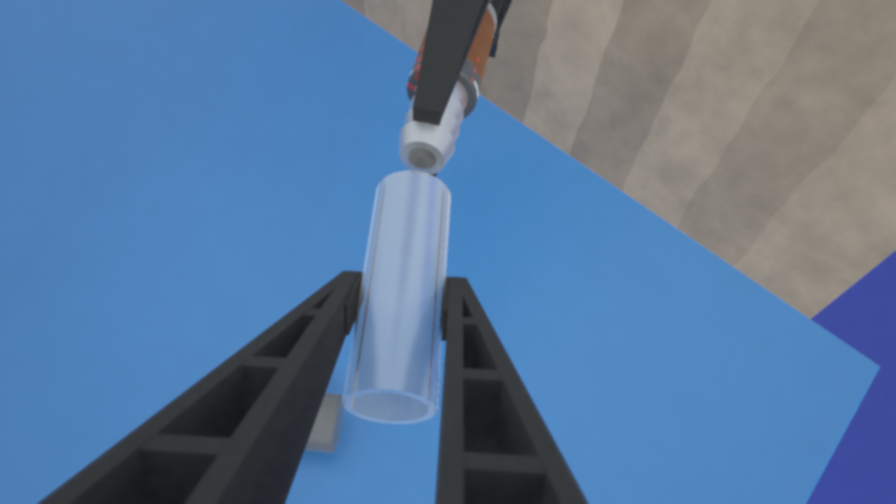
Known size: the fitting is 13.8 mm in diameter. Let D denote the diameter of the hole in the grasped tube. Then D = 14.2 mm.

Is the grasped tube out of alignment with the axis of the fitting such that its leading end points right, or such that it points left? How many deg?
Left, 8°
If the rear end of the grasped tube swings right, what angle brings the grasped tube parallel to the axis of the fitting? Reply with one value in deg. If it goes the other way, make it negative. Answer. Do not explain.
-8
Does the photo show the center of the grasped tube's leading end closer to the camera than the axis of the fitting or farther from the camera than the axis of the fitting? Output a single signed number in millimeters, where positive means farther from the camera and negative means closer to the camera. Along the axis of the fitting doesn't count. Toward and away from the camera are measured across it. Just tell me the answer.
4
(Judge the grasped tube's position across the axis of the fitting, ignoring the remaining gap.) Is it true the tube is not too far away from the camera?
No
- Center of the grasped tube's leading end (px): (413, 195)
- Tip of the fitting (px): (422, 158)
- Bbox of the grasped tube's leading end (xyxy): [376, 169, 450, 218]
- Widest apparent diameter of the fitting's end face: 46 px
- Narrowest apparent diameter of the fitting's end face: 32 px
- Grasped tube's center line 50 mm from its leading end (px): (390, 401)
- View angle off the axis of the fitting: 47°
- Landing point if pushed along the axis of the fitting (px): (420, 171)
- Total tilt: 8°
